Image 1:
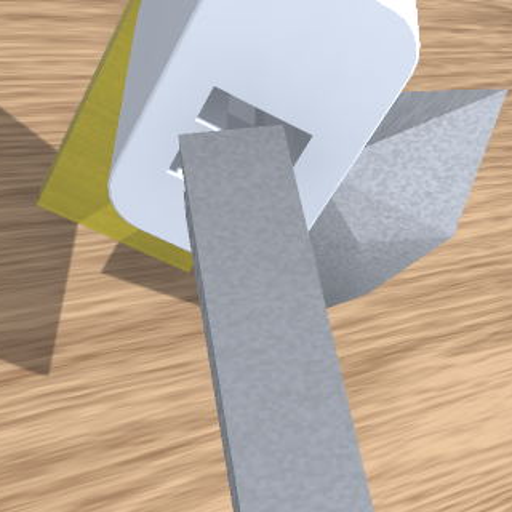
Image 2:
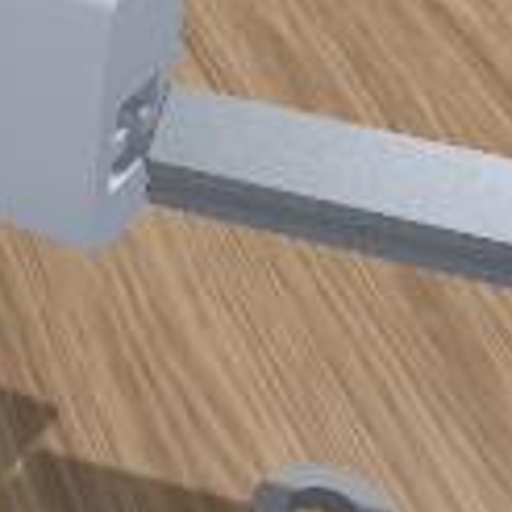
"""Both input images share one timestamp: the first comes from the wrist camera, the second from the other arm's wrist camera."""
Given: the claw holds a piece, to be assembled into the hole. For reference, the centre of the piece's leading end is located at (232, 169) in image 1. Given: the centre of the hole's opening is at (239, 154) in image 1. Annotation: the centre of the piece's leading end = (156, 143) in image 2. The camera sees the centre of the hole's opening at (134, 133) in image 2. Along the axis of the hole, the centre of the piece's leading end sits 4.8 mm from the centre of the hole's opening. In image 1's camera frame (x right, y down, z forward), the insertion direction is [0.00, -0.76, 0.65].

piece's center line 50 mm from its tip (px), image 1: (281, 418)
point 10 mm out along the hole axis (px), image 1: (236, 192)
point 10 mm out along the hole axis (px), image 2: (184, 150)

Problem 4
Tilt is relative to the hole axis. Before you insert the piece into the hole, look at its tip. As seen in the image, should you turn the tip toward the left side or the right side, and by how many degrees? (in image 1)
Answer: The right side, 9.8 degrees

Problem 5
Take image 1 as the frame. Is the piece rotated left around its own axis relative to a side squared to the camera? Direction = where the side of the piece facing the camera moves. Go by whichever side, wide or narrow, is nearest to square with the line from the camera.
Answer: no
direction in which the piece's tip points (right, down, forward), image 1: [-0.16, -0.80, 0.57]

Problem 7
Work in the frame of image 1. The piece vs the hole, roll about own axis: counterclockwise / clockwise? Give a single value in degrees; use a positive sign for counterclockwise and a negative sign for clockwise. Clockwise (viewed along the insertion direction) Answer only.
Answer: 29.5

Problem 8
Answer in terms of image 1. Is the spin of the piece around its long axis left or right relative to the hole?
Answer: left
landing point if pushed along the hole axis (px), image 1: (233, 151)
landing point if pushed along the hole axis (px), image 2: (132, 135)

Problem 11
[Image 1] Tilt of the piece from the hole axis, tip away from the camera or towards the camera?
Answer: towards

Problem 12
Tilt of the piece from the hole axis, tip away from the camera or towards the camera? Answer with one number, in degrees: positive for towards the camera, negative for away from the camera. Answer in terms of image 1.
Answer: 4.2
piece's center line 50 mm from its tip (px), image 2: (434, 207)

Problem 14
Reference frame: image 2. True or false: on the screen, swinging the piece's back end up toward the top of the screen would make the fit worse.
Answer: True
